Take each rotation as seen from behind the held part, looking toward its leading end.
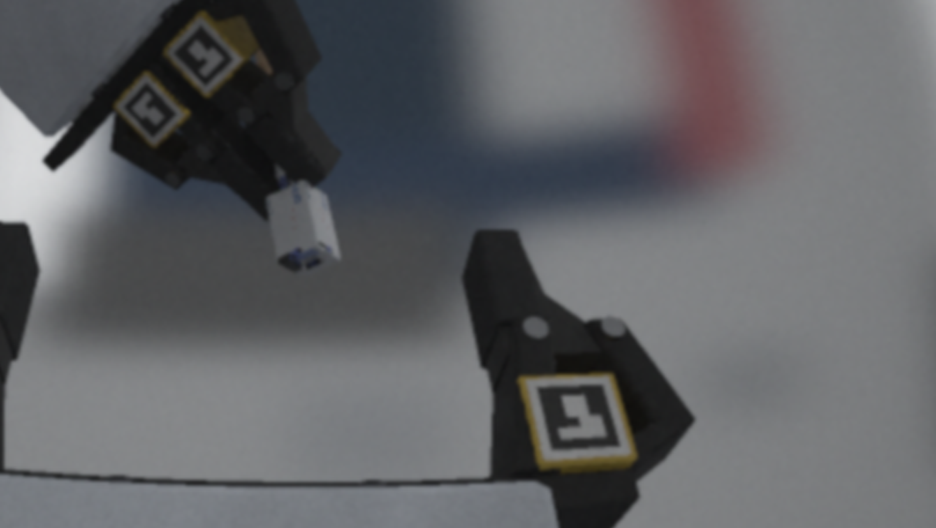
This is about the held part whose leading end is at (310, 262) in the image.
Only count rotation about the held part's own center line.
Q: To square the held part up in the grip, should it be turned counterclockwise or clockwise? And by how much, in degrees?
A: clockwise, 17°
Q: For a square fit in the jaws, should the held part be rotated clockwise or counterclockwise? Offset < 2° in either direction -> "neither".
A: clockwise
